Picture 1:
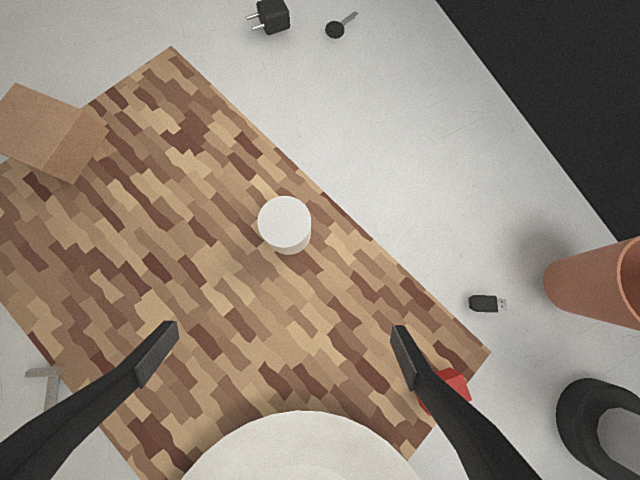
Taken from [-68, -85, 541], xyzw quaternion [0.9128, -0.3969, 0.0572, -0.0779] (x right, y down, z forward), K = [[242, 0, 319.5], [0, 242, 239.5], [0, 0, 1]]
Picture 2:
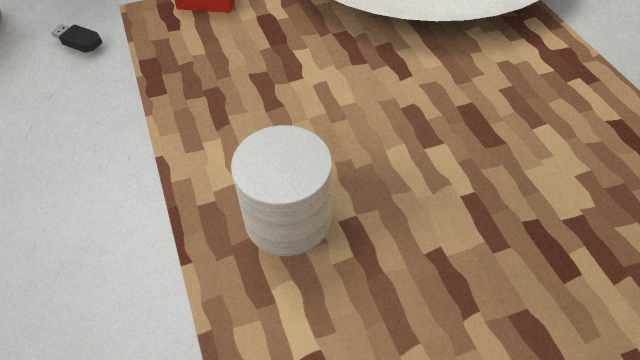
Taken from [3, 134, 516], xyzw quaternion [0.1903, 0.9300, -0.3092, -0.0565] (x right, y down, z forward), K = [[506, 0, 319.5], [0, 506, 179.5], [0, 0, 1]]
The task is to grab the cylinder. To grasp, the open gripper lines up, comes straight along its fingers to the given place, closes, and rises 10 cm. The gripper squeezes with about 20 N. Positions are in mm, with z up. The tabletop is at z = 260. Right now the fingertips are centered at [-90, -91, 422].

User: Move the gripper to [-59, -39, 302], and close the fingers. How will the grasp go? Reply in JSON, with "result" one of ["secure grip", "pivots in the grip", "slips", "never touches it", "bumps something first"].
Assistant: {"result": "slips"}
